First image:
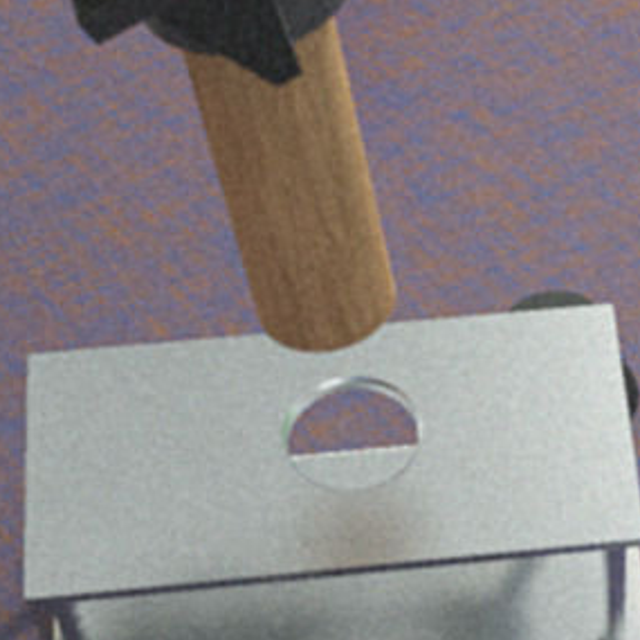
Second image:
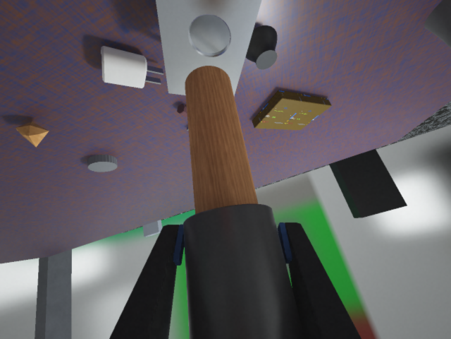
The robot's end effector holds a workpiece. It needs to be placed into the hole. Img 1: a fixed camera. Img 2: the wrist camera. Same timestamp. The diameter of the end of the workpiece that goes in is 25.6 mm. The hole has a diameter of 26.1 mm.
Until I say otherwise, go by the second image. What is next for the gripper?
Swing the workpiece's back end 8 degrees to the left and 4 degrees further from the camera, pivoting on its tip. Move the workpiece 1.3 mm further from the camera. Then guide it straight in.
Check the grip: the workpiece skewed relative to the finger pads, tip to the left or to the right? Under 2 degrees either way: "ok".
left
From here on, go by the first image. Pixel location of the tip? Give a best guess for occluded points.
(326, 302)
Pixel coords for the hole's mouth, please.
(352, 433)
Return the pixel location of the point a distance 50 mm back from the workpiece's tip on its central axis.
(274, 96)
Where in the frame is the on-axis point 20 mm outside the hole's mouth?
(344, 373)
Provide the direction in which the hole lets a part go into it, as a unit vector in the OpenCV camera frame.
[-0.05, 0.57, 0.82]
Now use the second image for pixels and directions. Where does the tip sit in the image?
(208, 86)
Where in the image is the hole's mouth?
(209, 37)
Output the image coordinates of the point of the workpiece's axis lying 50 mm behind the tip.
(220, 165)
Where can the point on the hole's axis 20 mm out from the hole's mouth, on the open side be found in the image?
(209, 59)
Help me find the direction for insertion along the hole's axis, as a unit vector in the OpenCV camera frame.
[-0.02, -0.93, 0.38]
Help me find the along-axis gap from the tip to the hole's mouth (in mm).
42.4 mm
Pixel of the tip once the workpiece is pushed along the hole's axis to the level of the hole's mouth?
(209, 35)
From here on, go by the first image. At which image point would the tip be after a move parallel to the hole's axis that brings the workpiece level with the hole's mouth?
(345, 433)
